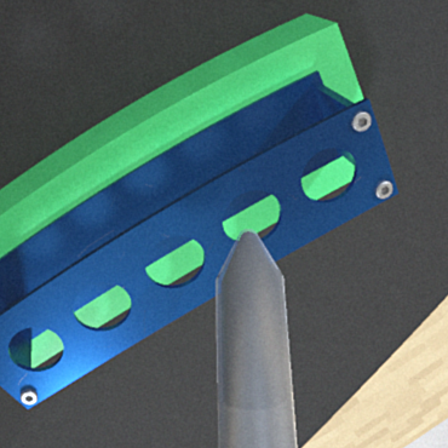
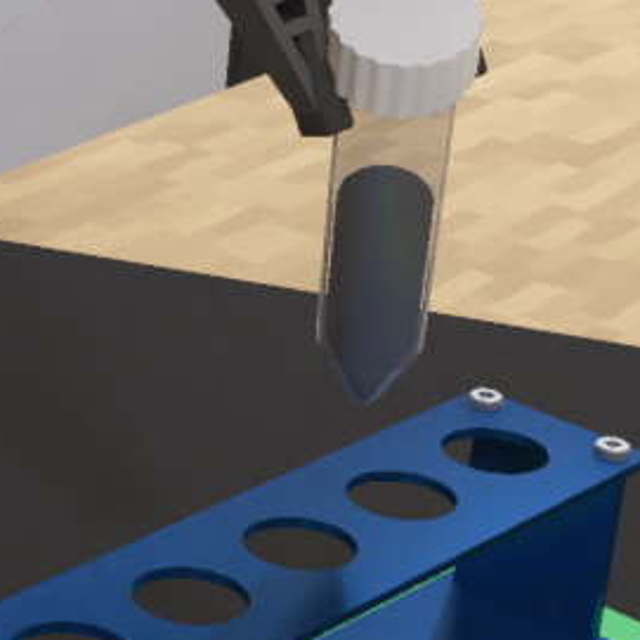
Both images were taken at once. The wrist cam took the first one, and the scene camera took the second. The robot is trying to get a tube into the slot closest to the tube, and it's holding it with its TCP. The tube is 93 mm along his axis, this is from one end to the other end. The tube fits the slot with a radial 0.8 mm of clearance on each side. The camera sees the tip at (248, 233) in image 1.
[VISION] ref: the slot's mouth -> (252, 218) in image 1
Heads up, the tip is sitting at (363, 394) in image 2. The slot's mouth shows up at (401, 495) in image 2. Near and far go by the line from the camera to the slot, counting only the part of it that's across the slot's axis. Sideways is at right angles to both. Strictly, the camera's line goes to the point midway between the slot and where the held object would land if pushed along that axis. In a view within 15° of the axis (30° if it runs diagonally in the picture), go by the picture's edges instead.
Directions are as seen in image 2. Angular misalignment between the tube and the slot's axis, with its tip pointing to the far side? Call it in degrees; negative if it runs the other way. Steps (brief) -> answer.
If it were straight, the tube would be seen about 66° from end-on
It's seen about 39° from end-on
Its back end leans 66 - 39 = 27° to the near side, so its tip points to the far side
So: +27
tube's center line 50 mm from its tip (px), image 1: (255, 393)
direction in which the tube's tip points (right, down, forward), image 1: [-0.07, -0.88, 0.46]
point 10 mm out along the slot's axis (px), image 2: (407, 446)
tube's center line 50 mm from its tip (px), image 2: (384, 205)
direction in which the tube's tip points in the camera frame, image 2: [0.08, 0.63, 0.77]
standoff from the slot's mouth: 18.7 mm
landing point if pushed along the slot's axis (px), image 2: (352, 486)
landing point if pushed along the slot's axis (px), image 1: (231, 206)
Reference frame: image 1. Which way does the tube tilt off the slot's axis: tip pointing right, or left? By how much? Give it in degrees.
right, 23 deg
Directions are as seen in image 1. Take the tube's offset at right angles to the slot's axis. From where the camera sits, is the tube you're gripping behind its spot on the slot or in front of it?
In front
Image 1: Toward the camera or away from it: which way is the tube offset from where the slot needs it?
Toward
